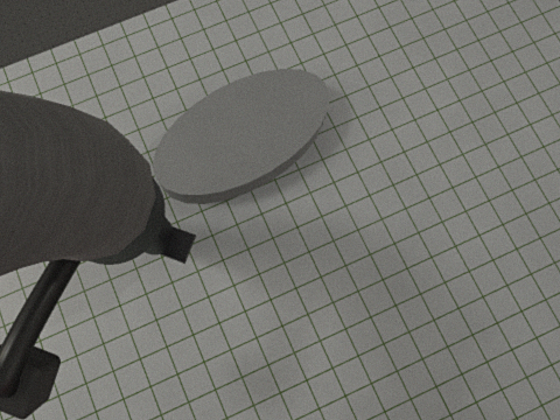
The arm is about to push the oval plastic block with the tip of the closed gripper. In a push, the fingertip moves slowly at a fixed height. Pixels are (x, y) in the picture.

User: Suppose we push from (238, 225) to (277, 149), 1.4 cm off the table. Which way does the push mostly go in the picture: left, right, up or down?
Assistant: up

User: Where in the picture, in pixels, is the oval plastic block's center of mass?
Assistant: (242, 136)

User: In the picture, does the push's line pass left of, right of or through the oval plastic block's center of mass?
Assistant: Right of it

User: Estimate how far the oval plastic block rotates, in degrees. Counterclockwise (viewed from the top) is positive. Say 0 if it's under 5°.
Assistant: 17
